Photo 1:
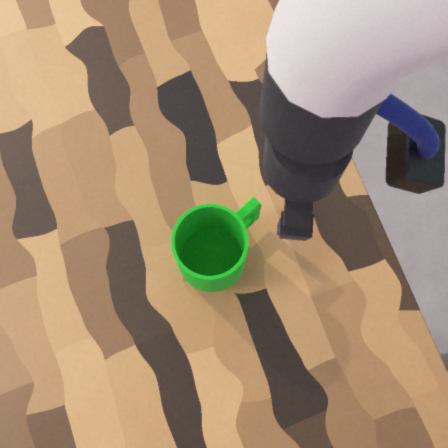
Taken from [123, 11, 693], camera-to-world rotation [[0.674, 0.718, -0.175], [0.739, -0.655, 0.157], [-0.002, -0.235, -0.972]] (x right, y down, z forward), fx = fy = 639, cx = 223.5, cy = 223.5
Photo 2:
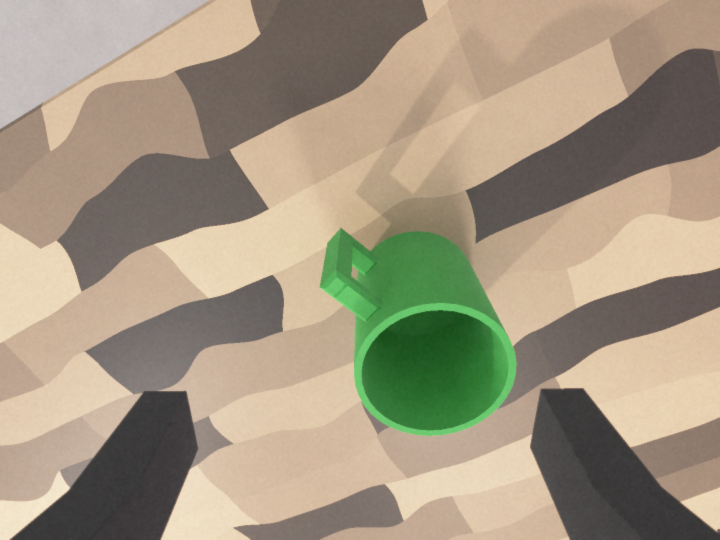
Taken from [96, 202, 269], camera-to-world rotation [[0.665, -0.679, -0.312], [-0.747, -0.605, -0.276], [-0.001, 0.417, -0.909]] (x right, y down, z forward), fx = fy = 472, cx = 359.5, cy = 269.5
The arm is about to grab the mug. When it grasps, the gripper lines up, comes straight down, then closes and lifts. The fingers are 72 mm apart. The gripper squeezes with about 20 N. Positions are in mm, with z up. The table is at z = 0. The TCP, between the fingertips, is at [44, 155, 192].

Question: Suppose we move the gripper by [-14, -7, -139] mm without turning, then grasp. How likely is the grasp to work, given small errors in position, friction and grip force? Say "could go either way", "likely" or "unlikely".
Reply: unlikely

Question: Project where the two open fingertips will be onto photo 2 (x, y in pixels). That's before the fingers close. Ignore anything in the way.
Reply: [280, 244] and [426, 243]

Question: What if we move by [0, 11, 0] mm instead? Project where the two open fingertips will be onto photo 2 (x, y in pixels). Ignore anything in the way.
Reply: [146, 393] and [499, 390]

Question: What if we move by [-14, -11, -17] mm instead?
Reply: [219, 427] and [497, 426]

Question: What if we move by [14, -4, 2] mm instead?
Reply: [245, 397] and [604, 394]
